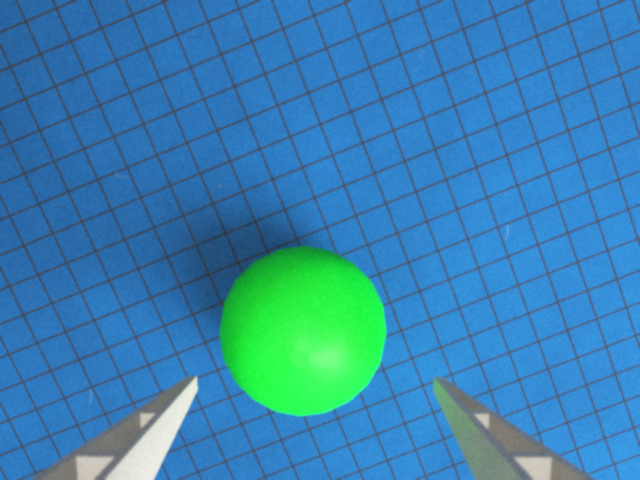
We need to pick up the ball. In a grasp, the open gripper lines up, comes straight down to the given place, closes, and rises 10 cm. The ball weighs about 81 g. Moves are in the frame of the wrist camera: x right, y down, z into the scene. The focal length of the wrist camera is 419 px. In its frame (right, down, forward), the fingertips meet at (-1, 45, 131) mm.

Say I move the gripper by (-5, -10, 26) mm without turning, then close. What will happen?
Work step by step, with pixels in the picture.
Open fingertips: (204, 334) and (401, 334)
Their height above the table: 39 mm
Way in: clear.
The fingers overlap it by 25 mm from their tips.
Width at the pads: 61 mm
Once gripped, the pads press on it about 10° from head-on.
Weight: about 81 g
Center of mass: (303, 327), 1 mm horizontally from the middle of where it's gripped
The pads can hold that.
Answer: It's held firmly, and lifts cleanly.

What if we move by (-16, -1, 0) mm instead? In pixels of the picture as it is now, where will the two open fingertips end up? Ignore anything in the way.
(147, 381) and (383, 382)
